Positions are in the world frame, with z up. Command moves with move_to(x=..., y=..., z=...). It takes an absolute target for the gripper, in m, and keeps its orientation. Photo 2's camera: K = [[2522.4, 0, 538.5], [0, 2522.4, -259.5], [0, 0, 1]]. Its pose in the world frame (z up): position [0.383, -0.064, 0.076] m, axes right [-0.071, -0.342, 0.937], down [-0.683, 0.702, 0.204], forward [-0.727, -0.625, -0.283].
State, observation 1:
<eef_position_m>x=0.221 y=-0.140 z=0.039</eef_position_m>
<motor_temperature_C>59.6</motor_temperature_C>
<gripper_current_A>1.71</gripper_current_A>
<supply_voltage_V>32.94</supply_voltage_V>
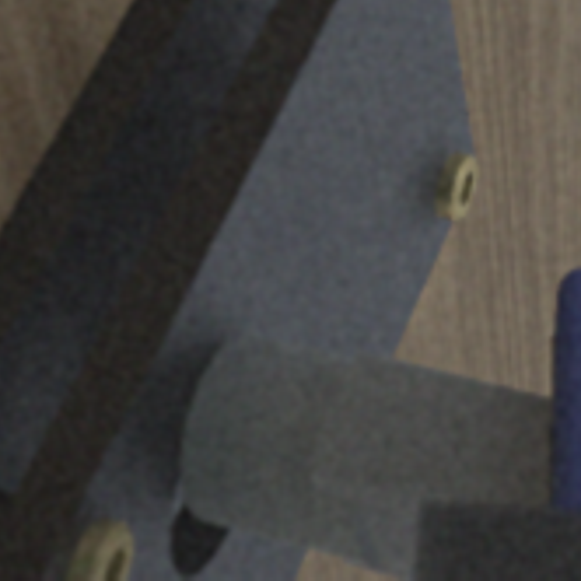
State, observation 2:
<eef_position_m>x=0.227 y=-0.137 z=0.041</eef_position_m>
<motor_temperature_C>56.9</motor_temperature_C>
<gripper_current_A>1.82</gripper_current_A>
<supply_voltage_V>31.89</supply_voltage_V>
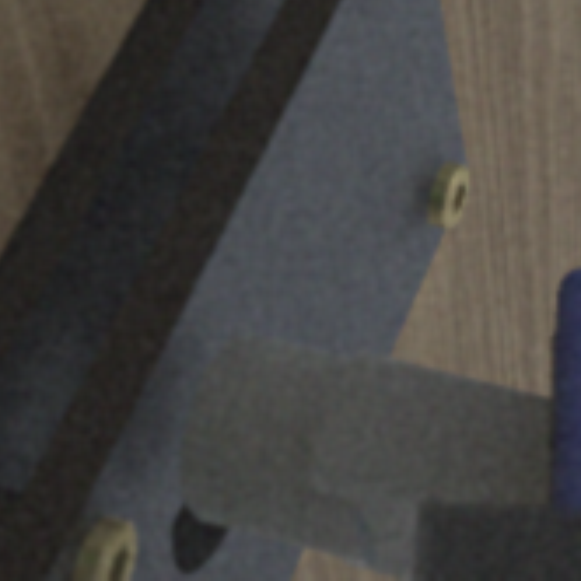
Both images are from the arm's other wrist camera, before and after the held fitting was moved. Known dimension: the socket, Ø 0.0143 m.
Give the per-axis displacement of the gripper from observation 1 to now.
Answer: x=0.006 y=0.003 z=0.002
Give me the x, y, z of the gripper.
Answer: x=0.227 y=-0.137 z=0.041
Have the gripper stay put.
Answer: move_to(x=0.227, y=-0.137, z=0.041)
